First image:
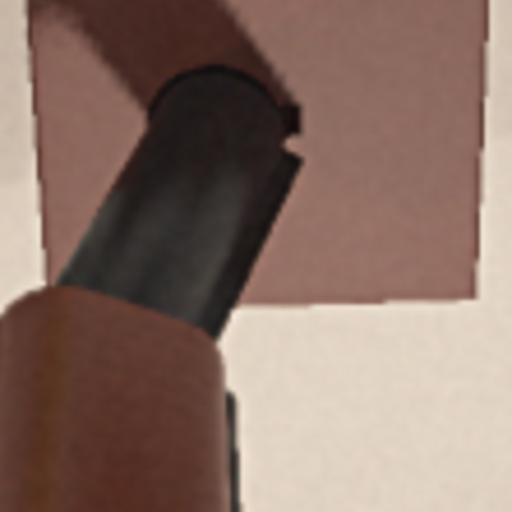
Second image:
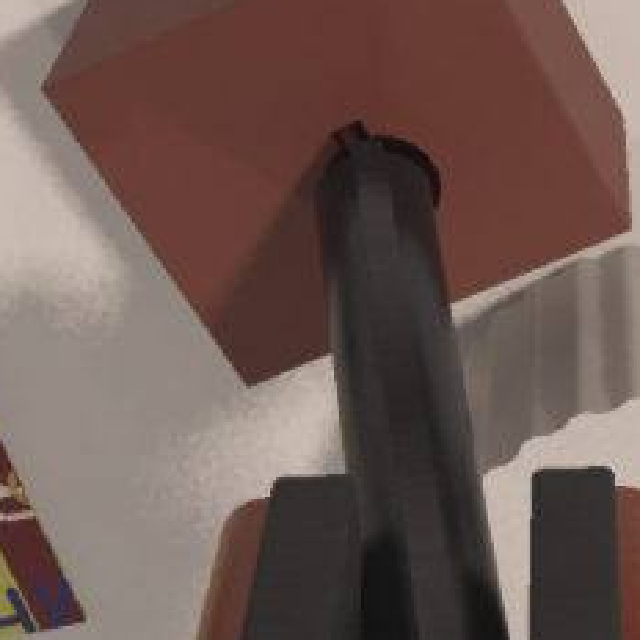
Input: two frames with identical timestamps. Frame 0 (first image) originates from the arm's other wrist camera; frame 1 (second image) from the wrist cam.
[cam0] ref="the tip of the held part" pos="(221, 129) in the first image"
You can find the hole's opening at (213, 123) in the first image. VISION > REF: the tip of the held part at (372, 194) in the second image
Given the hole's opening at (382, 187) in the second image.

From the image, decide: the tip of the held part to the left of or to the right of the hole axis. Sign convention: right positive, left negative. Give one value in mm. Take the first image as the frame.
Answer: 0.7
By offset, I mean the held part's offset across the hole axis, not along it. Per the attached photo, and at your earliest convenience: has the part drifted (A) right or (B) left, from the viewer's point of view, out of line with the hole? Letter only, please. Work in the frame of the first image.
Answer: A
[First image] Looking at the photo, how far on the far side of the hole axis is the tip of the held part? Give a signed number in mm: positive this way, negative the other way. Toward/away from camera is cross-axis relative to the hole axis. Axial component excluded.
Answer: -0.5
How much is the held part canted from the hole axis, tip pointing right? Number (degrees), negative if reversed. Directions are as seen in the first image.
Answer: 19
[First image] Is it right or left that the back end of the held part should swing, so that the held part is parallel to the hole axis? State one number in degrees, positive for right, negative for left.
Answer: 19
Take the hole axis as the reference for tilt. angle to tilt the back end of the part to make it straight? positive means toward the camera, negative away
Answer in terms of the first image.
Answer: +2°
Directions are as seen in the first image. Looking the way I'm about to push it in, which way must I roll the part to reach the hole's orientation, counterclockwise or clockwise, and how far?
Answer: Counterclockwise, 24°.
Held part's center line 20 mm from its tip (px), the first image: (143, 273)
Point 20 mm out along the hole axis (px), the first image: (218, 262)
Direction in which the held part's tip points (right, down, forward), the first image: [0.29, -0.48, 0.83]
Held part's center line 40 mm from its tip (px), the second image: (424, 548)
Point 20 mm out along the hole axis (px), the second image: (362, 303)
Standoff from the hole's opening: 1.9 mm
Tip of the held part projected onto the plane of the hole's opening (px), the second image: (374, 184)
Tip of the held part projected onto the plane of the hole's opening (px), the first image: (221, 117)
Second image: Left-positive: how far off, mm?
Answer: 0.8 mm
